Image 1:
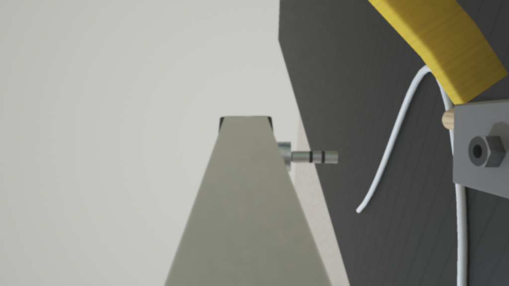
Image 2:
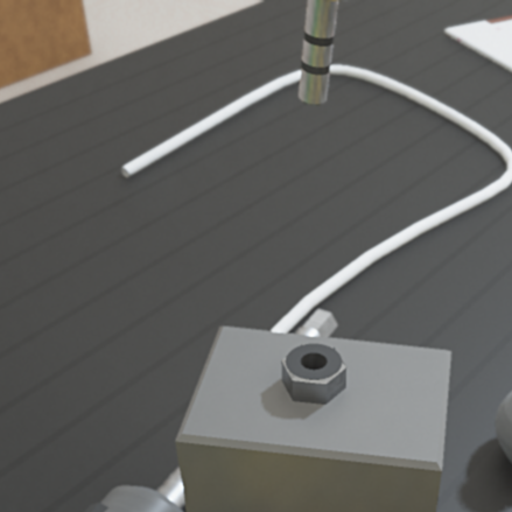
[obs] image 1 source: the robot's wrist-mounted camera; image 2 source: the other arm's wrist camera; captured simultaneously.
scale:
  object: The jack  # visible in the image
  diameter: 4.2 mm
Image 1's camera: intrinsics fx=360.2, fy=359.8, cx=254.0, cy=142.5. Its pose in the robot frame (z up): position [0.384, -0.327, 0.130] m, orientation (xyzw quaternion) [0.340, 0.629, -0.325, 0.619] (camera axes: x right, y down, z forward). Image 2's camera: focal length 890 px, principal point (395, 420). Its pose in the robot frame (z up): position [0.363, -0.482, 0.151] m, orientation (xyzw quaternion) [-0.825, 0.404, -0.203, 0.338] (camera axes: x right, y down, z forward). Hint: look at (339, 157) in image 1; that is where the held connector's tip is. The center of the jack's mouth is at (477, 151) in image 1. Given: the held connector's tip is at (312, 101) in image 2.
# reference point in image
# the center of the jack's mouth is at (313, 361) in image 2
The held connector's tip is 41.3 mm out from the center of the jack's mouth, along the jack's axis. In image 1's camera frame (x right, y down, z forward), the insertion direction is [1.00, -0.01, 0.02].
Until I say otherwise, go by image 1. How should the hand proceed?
Swing the held connector's rear end 6 degrees nearer to the camera, pivoting on its tip. Move the held connector 1.2 mm toward the top of the picture. Then guide it straight in.
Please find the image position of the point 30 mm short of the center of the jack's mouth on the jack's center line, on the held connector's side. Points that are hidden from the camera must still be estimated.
(377, 152)
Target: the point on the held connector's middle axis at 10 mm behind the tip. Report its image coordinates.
(304, 156)
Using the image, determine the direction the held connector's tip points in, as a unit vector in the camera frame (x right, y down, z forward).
[1.00, 0.01, -0.08]
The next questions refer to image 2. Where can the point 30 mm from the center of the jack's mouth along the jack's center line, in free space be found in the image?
(313, 188)
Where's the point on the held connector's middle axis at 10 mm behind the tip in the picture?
(320, 20)
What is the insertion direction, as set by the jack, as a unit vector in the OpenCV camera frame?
[-0.06, 0.72, 0.69]
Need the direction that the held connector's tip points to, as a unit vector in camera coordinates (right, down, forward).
[-0.17, 0.70, 0.70]
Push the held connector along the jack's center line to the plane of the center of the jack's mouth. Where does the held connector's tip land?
(312, 356)
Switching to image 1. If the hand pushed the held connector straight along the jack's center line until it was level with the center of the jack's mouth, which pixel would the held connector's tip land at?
(478, 155)
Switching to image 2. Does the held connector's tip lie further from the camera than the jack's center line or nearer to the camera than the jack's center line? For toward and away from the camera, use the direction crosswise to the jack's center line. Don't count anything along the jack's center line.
further
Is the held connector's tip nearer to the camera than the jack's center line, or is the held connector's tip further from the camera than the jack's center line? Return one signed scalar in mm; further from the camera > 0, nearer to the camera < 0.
1.3
